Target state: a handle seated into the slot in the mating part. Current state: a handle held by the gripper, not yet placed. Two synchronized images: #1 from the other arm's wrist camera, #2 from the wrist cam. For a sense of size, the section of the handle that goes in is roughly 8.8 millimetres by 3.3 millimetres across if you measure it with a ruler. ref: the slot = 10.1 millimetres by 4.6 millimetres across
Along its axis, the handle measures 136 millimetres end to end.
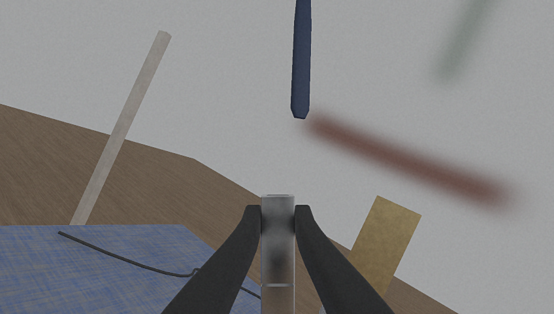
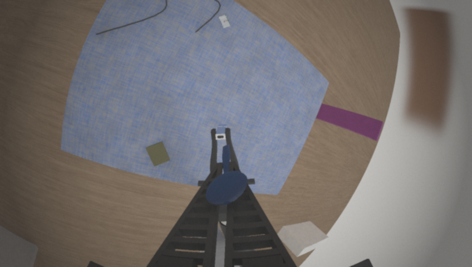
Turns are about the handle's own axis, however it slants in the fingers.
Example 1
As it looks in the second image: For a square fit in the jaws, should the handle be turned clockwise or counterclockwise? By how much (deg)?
15° clockwise
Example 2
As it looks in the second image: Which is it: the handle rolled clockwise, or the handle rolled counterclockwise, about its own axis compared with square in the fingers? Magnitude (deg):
15° counterclockwise
